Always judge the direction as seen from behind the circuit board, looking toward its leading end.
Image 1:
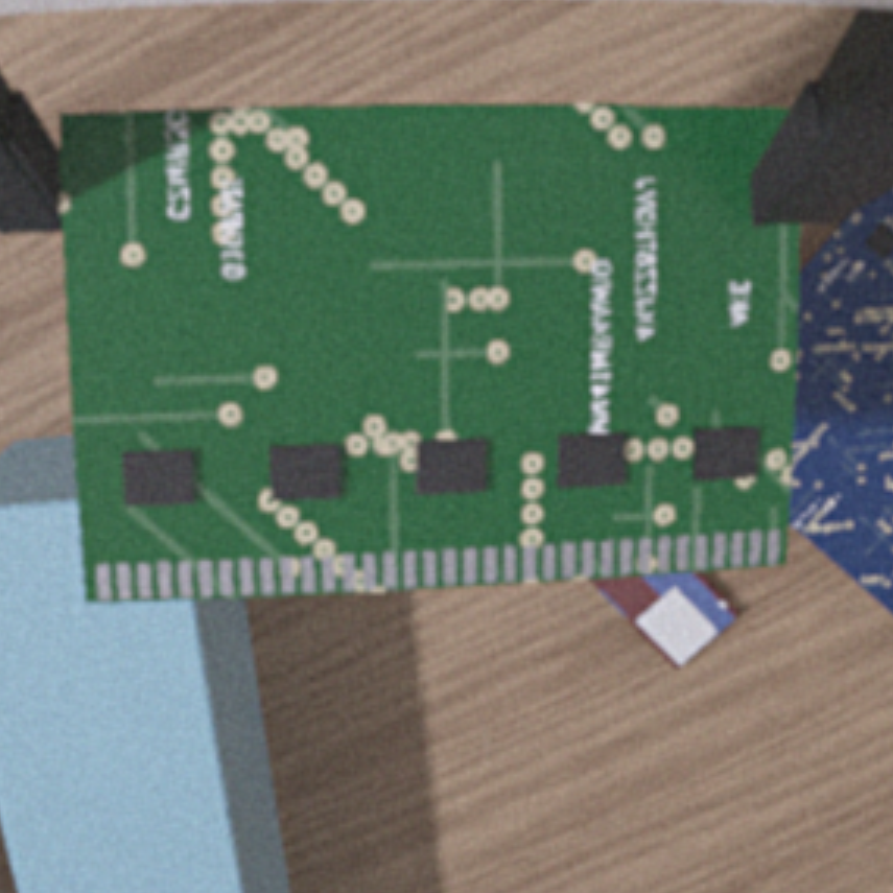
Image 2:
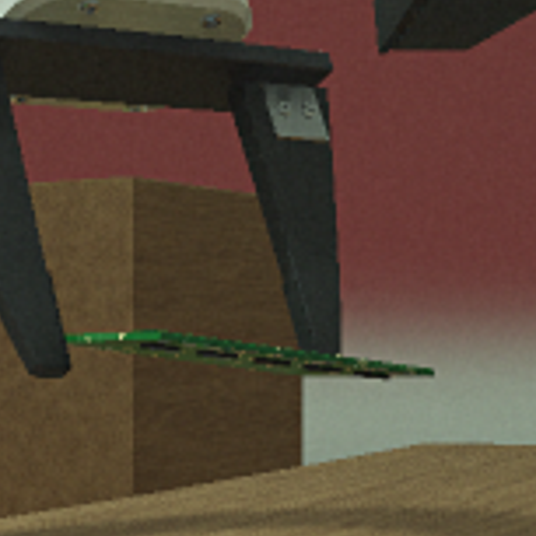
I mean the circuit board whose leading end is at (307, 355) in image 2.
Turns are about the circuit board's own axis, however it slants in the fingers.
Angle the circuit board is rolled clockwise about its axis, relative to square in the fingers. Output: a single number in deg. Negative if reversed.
-7
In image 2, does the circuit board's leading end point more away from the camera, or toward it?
Toward
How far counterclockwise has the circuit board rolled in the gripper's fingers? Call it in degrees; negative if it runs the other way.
7
